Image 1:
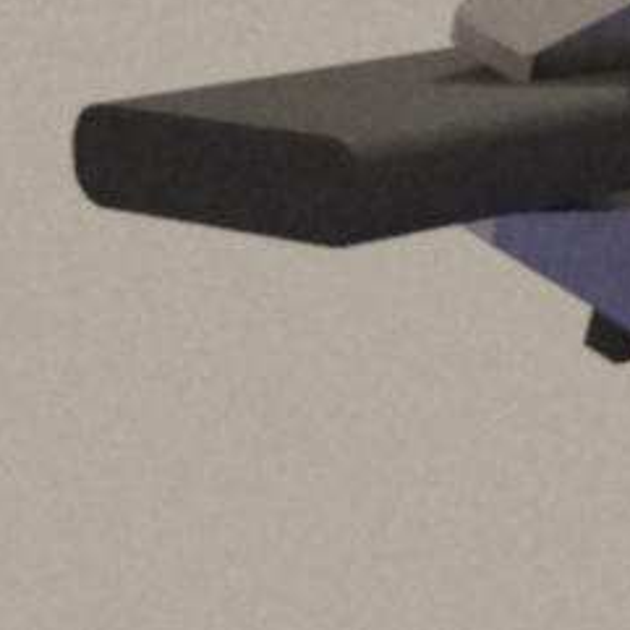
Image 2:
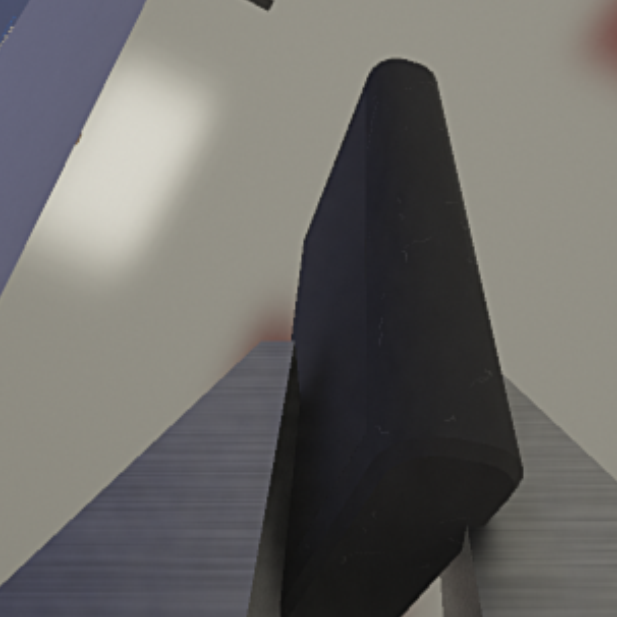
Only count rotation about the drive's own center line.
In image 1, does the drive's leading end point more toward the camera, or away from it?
toward
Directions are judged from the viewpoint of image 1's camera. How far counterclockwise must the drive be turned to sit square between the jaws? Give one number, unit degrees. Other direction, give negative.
-18.7
